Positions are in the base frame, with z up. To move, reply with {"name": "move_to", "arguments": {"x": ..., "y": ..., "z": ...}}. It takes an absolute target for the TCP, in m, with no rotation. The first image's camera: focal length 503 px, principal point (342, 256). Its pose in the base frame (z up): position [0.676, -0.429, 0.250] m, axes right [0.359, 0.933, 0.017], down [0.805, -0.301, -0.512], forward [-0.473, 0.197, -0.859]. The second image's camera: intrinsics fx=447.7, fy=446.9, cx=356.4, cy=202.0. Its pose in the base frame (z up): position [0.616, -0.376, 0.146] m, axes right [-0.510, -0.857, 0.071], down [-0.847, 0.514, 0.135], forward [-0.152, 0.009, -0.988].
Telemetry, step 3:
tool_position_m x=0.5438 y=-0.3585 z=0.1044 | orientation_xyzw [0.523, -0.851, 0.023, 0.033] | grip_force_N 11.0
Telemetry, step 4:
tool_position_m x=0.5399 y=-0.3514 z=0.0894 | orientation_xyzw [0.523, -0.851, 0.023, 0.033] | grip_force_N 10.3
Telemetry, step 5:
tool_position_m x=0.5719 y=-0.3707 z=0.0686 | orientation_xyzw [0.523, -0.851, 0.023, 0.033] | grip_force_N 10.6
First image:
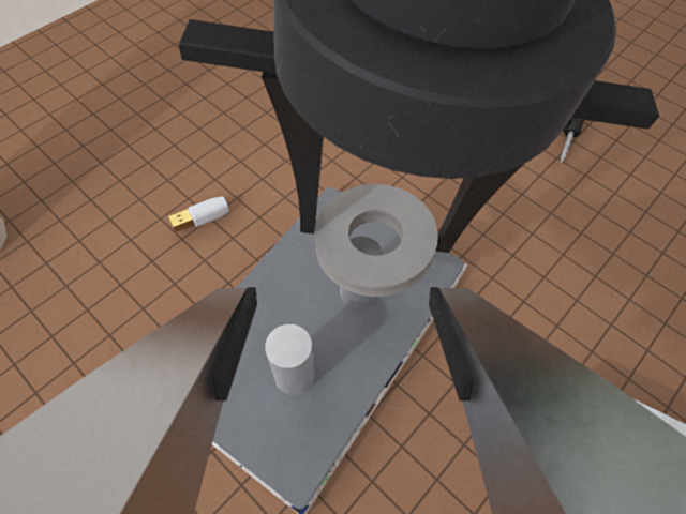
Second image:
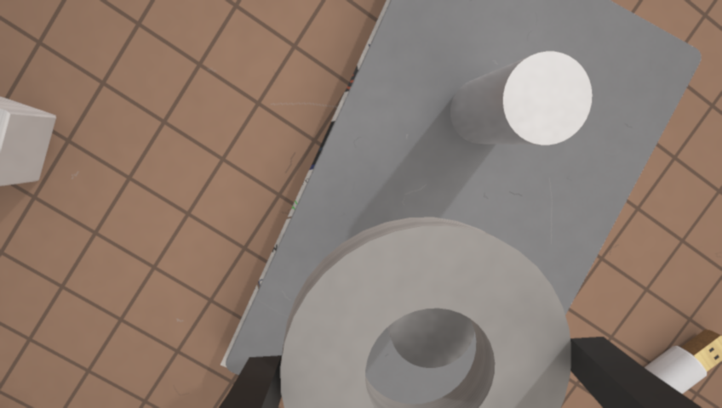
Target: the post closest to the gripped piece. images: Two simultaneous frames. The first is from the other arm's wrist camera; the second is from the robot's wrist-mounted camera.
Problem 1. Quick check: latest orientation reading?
[0.523, -0.851, 0.023, 0.033]

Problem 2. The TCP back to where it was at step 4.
{"name": "move_to", "arguments": {"x": 0.5399, "y": -0.3514, "z": 0.0894}}

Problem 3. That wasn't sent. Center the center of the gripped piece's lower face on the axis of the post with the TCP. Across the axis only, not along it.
{"name": "move_to", "arguments": {"x": 0.5689, "y": -0.3752, "z": 0.0686}}
